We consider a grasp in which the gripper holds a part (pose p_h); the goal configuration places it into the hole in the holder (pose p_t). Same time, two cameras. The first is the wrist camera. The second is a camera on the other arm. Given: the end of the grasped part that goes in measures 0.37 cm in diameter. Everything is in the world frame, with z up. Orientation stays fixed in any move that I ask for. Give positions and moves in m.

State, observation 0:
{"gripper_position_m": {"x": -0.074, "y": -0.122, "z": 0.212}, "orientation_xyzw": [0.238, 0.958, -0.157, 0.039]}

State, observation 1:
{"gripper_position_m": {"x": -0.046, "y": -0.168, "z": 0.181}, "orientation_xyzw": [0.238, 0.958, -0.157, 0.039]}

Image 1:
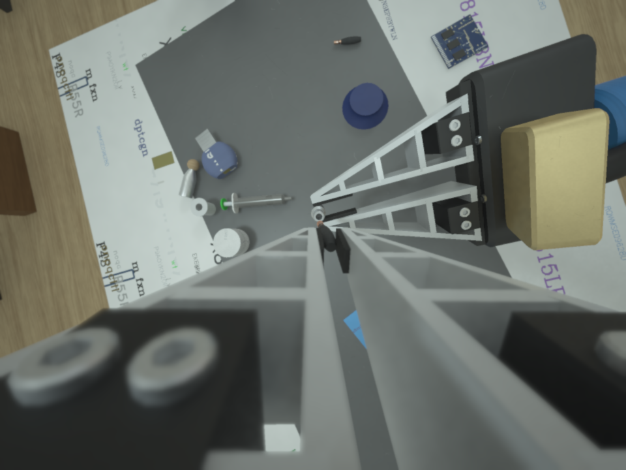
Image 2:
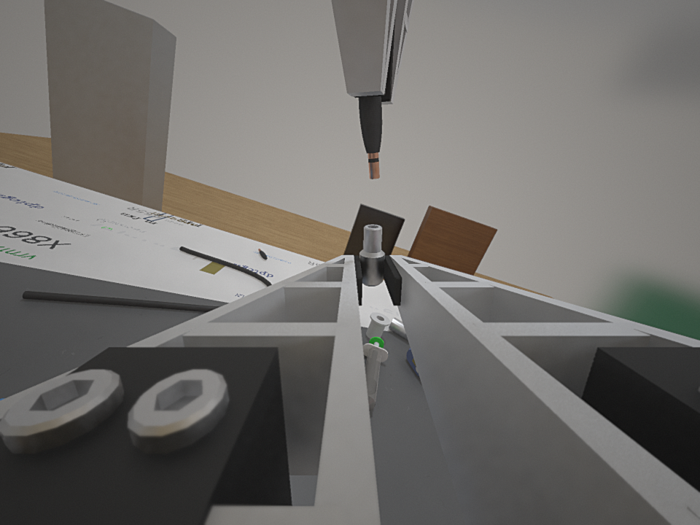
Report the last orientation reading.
[0.238, 0.958, -0.157, 0.039]
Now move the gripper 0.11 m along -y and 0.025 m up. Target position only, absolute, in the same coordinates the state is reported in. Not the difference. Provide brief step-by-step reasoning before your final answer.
Now at {"x": -0.046, "y": -0.168, "z": 0.181}
Move by {"x": 0.000, "y": -0.110, "z": 0.025}
x: -0.046 + 0.000 = -0.046
y: -0.168 - 0.110 = -0.278
z: 0.181 + 0.025 = 0.206
So: {"x": -0.046, "y": -0.278, "z": 0.206}
